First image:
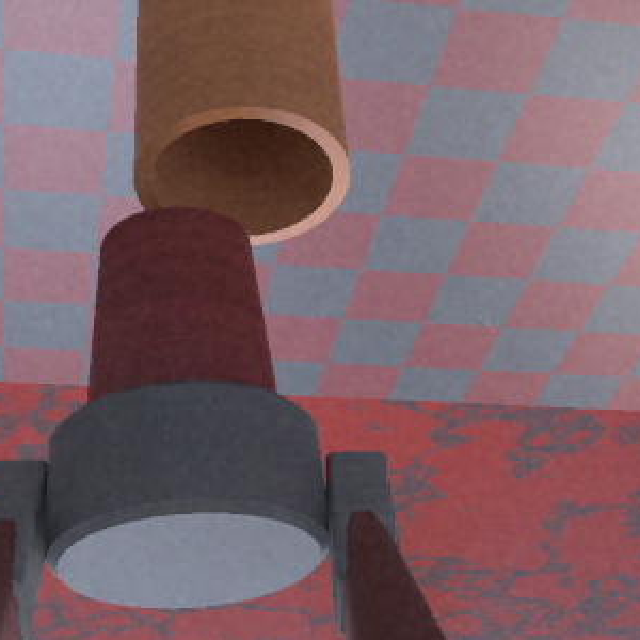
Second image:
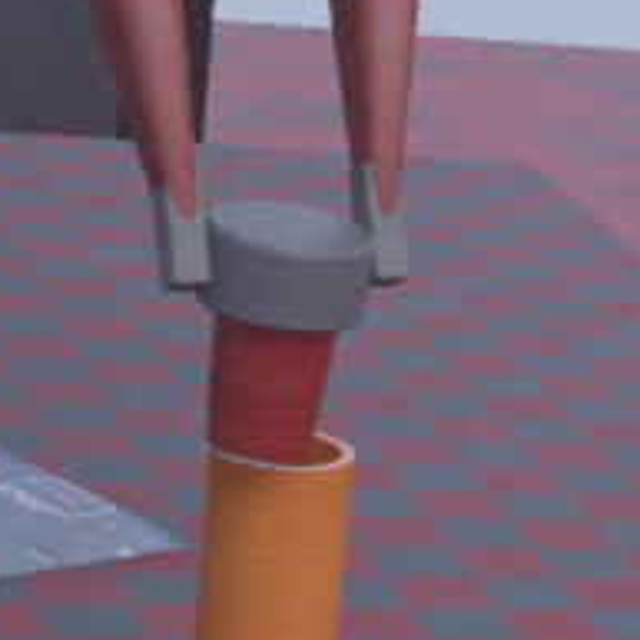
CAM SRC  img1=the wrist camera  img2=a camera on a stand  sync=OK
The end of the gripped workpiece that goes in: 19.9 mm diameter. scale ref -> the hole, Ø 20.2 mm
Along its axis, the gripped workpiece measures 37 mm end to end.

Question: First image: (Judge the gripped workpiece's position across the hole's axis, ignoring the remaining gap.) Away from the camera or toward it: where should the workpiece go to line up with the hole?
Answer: Toward it

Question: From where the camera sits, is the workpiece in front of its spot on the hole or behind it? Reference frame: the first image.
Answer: behind

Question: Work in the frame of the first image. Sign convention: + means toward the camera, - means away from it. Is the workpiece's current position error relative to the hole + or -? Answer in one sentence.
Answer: The error is -.

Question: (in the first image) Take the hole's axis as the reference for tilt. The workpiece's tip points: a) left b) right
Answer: a

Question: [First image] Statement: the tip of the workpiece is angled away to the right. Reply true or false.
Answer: false

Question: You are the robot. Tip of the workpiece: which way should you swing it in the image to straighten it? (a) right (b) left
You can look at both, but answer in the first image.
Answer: a

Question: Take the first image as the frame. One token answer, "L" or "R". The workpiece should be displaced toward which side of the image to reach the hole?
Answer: R

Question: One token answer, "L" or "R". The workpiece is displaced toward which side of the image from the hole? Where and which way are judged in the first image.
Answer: L

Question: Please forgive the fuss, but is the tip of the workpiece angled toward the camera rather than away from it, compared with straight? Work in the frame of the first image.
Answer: Yes

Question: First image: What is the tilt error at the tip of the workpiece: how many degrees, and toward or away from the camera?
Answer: 3° toward the camera

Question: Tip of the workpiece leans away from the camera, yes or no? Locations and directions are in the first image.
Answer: No
